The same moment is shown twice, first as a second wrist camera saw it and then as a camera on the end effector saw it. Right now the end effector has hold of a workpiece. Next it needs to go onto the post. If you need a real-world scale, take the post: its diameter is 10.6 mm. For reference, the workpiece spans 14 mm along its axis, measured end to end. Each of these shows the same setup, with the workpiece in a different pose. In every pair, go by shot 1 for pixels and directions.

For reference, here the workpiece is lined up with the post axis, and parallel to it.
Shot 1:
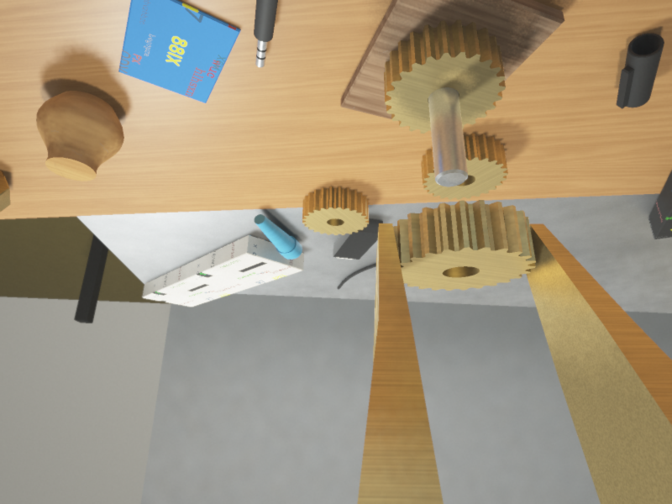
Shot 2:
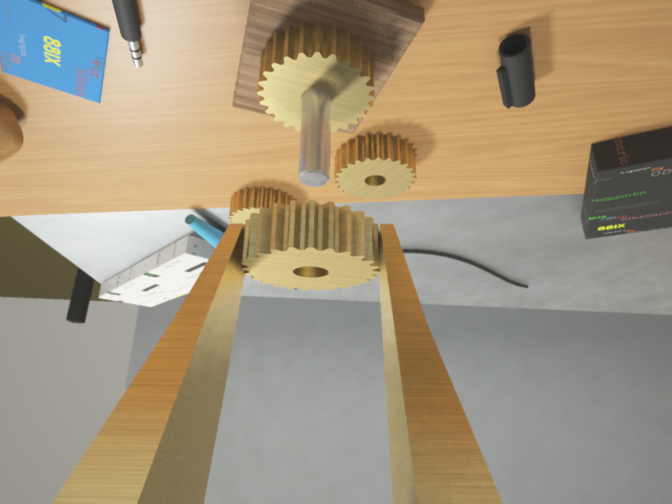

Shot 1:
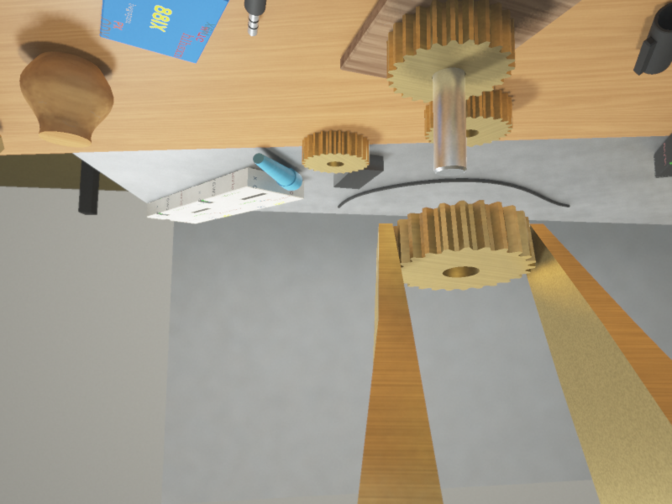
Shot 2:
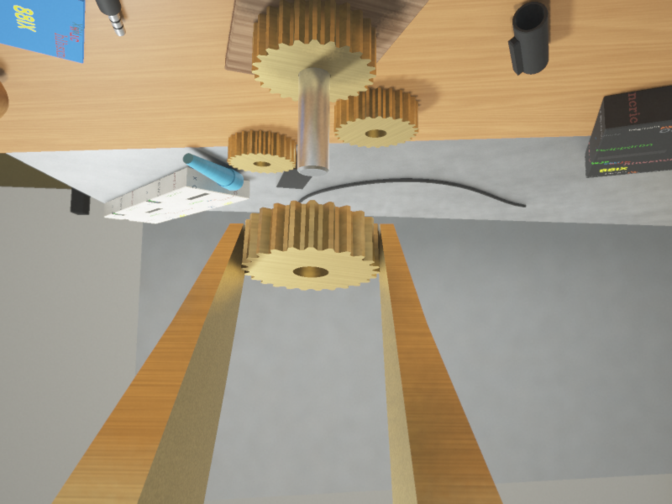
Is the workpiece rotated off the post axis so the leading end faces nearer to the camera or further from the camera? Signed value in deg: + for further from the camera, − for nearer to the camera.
15
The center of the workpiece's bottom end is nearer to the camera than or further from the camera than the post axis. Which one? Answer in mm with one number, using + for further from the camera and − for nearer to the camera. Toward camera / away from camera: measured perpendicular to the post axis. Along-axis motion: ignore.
-4.8

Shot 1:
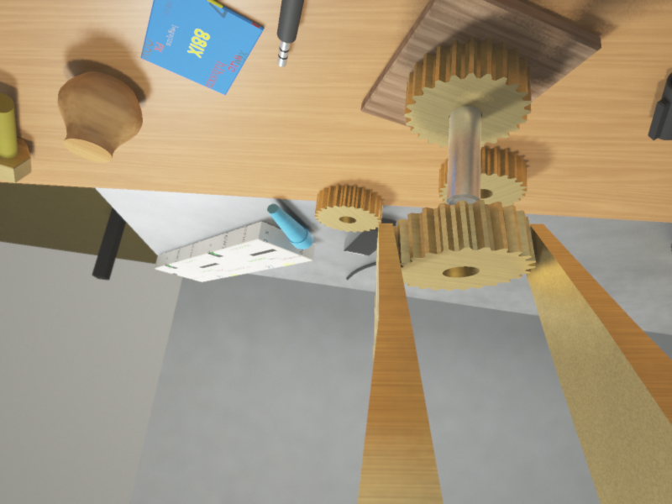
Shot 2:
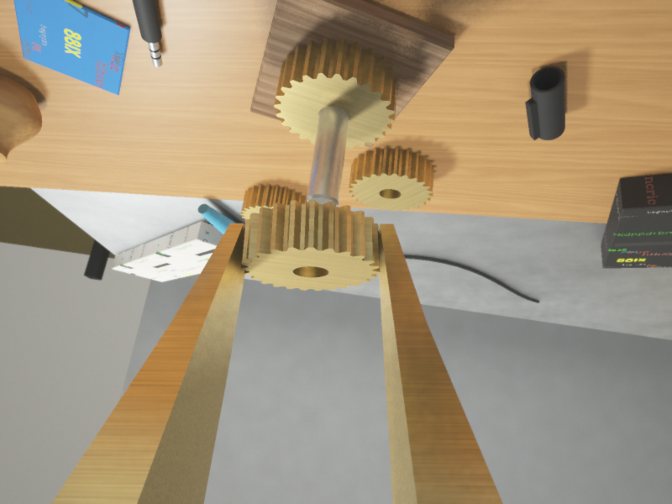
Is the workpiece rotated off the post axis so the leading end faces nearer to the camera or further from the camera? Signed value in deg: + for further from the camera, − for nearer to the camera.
1
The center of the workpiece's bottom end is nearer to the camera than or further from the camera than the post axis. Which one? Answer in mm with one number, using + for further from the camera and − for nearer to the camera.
-0.9

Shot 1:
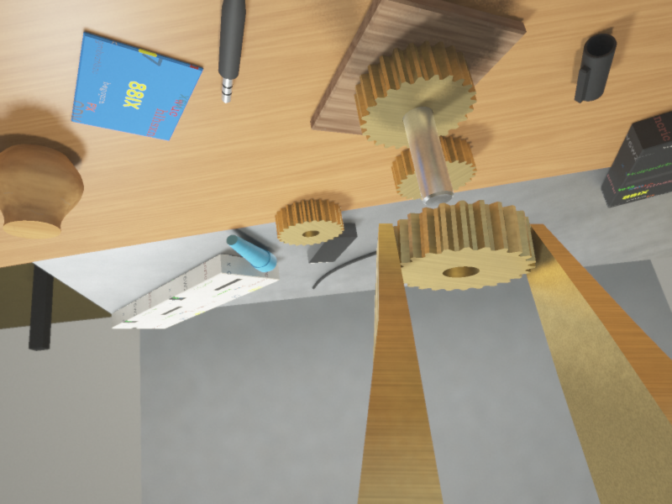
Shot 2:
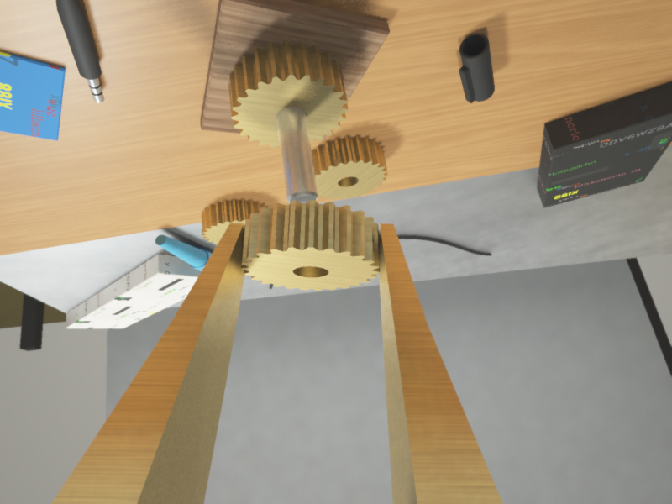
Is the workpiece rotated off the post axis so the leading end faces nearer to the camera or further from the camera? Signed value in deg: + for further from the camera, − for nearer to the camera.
6
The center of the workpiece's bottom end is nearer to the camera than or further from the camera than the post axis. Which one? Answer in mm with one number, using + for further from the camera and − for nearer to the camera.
-4.1

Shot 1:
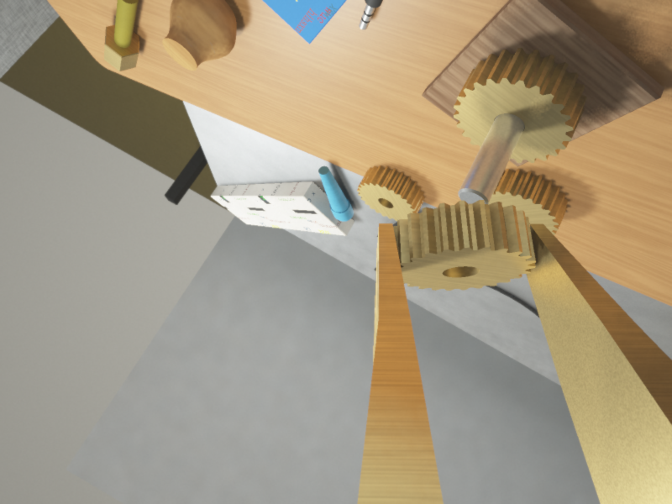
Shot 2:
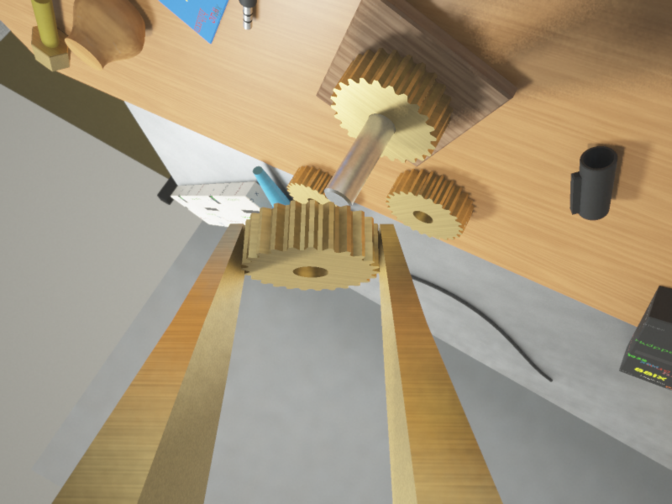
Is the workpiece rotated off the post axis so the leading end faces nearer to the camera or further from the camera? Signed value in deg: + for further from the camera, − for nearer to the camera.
1
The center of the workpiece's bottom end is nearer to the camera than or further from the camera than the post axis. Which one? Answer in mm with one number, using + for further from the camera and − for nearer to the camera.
-5.5
